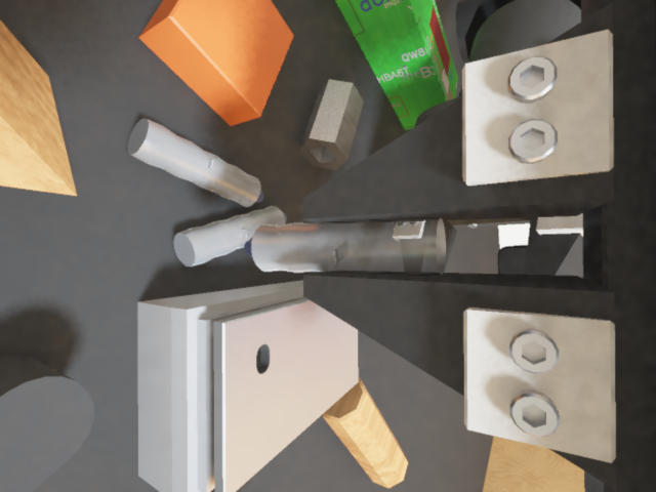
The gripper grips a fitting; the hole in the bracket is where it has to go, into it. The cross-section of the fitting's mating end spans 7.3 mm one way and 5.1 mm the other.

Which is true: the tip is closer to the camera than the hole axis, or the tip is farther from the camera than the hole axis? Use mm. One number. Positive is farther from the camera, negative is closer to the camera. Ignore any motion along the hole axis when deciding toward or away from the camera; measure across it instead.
-16
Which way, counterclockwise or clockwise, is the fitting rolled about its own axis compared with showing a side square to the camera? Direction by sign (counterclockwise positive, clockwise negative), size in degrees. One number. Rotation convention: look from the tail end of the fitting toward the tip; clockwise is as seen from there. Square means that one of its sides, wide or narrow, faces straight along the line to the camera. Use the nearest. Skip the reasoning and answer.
20
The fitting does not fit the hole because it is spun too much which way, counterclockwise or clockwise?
counterclockwise
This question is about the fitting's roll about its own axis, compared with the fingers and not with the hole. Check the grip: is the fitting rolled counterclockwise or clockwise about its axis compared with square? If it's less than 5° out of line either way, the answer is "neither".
Counterclockwise
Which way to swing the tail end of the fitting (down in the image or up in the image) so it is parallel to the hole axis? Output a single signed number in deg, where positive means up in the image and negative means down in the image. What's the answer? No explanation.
0
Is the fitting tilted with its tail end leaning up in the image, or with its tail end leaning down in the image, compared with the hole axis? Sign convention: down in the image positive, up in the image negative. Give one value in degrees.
0
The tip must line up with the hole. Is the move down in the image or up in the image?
Down
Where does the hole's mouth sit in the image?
(263, 358)
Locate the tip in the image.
(247, 248)
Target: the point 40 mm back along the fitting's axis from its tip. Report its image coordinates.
(400, 246)
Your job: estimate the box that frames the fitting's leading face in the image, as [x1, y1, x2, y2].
[244, 242, 250, 253]
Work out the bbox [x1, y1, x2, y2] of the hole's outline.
[256, 344, 269, 373]
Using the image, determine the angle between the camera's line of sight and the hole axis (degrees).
53°
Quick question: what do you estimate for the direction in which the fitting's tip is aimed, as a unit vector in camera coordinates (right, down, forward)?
[-0.88, 0.01, 0.47]
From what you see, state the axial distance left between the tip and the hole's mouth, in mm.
3 mm
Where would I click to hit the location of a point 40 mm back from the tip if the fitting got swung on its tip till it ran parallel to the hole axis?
(400, 247)
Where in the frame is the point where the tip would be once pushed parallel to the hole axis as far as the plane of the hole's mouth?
(238, 248)
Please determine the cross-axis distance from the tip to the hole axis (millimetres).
33 mm
